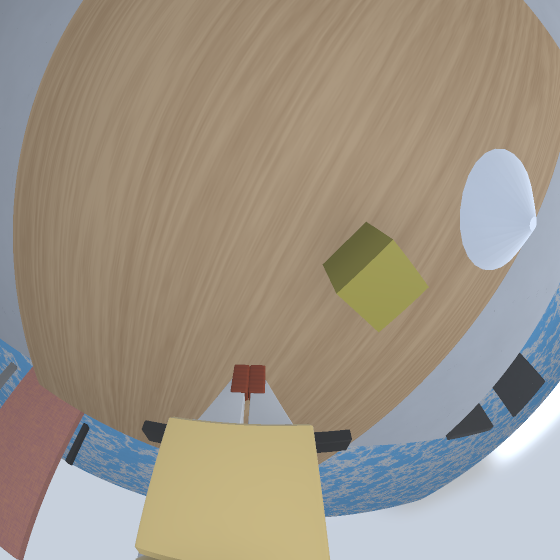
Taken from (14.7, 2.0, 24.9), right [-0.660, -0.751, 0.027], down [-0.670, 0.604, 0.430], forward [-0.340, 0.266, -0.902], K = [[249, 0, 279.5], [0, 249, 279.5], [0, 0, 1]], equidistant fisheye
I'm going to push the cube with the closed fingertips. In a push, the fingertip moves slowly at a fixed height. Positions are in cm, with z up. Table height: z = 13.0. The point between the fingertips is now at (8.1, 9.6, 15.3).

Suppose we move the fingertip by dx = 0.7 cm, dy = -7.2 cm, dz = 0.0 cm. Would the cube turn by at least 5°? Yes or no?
Yes

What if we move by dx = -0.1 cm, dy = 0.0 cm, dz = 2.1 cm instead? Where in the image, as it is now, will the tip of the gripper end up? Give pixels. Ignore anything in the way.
(249, 401)

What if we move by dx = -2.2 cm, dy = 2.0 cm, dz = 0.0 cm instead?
(253, 401)

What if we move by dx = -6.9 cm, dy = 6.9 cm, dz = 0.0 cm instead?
(251, 447)

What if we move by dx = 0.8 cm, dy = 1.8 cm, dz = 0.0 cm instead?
(218, 375)
